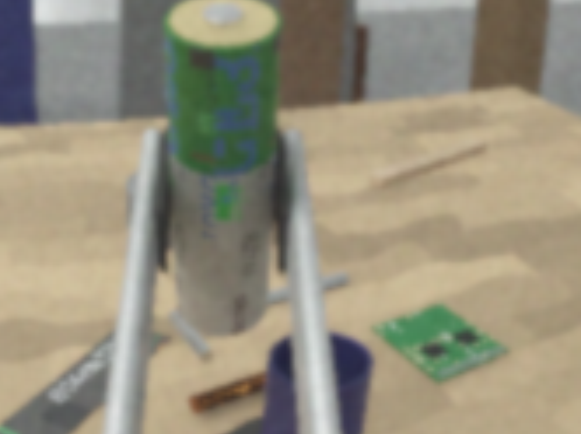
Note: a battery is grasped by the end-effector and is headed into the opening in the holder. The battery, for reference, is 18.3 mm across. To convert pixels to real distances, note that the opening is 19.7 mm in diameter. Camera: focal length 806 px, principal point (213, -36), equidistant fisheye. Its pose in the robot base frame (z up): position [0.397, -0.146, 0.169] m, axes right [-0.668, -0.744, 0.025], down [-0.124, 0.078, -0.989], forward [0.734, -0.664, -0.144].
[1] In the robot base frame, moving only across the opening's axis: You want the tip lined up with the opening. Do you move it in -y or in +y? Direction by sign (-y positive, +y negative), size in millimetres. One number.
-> 14.0

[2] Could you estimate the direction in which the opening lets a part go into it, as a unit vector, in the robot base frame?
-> [0.00, 0.00, -1.00]

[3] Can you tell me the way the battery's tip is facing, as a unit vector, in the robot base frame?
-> [0.18, -0.20, -0.96]

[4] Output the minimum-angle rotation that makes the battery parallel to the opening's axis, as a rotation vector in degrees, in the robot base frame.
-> [12, 11, 0]

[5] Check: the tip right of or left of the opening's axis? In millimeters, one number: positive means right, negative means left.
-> -20.7

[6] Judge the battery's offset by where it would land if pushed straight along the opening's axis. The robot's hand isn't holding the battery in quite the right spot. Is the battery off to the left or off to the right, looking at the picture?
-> It's off to the left.

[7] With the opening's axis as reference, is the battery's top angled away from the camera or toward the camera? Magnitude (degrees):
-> toward, 15.7 degrees

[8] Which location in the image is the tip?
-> (222, 304)

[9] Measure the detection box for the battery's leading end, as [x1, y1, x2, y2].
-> [176, 272, 267, 338]

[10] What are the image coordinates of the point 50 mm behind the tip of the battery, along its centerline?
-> (222, 99)

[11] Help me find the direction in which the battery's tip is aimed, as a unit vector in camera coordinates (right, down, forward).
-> [0.00, 0.91, 0.41]

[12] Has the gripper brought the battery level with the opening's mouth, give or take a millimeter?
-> no

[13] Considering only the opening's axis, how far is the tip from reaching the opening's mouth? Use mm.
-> 12.6 mm

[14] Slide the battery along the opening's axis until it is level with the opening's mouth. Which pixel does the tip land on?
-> (220, 353)

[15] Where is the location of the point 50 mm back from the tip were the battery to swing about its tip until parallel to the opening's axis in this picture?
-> (230, 66)
